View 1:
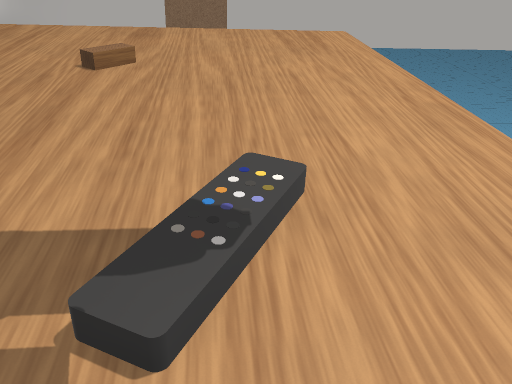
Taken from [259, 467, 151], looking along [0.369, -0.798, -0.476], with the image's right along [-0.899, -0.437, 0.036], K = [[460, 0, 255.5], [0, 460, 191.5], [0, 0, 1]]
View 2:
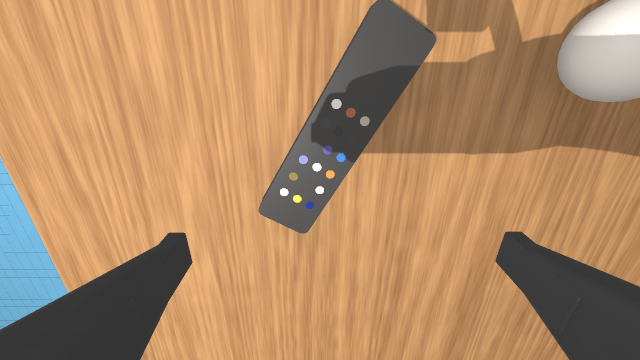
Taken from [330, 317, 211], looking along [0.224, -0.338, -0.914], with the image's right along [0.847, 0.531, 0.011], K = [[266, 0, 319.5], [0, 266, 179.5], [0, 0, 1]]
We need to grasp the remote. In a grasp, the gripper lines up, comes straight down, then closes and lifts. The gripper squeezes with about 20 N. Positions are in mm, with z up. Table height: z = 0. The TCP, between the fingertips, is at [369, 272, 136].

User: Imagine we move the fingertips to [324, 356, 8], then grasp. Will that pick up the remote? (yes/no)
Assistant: no

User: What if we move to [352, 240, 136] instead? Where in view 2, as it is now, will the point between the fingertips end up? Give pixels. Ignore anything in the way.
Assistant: [259, 287]

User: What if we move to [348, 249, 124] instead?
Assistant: [265, 244]
